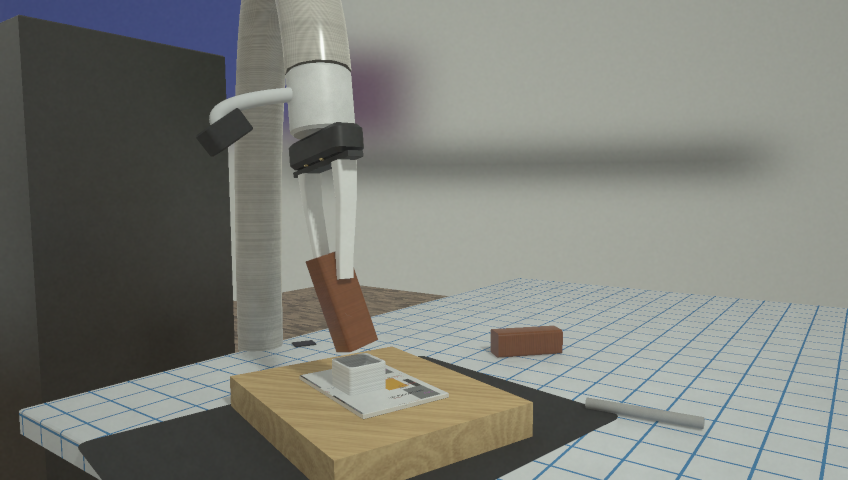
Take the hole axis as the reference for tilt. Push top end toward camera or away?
toward
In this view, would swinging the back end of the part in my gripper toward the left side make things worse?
Yes
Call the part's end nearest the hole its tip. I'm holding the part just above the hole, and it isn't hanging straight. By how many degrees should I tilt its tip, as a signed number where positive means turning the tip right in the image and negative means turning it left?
-17.7°
